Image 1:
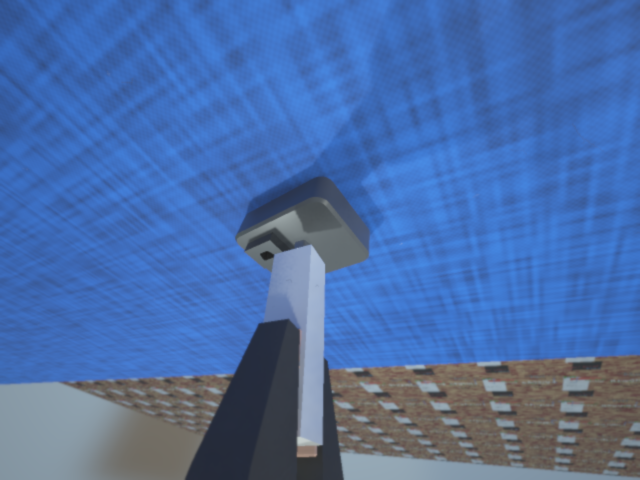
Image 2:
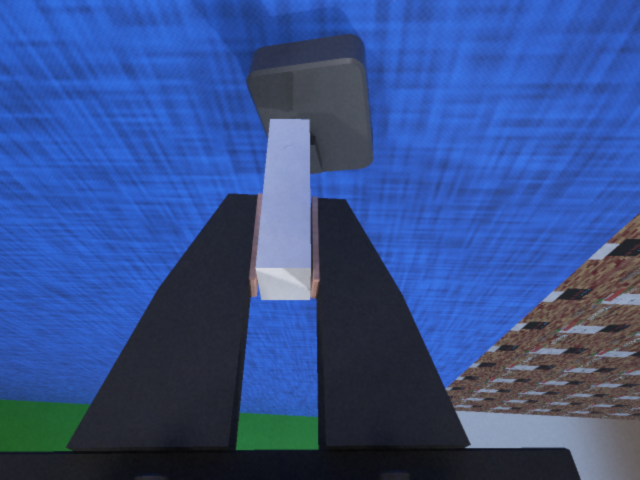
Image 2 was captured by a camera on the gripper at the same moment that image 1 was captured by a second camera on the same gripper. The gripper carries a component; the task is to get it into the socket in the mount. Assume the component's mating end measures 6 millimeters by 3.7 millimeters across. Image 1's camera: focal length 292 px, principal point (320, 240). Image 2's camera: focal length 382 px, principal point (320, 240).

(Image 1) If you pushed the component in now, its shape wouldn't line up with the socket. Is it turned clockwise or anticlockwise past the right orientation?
It's turned clockwise past it.
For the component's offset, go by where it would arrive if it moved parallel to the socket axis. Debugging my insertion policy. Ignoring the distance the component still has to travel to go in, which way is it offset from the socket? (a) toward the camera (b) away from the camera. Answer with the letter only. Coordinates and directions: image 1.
a
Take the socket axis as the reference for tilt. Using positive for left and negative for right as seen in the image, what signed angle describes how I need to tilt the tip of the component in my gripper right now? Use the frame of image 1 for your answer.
-7°
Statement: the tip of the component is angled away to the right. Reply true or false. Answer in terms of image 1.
false
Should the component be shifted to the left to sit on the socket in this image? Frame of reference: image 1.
Yes
